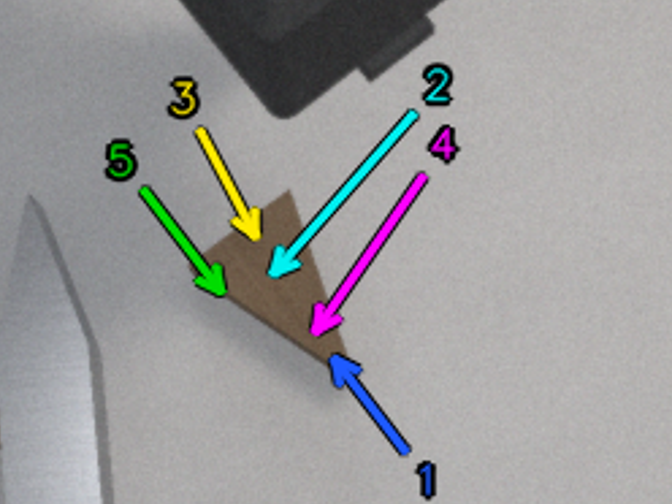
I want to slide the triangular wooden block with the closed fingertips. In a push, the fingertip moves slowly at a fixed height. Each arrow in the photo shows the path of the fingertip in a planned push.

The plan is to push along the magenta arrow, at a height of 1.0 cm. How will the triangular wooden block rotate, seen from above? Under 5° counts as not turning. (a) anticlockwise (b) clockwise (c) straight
b
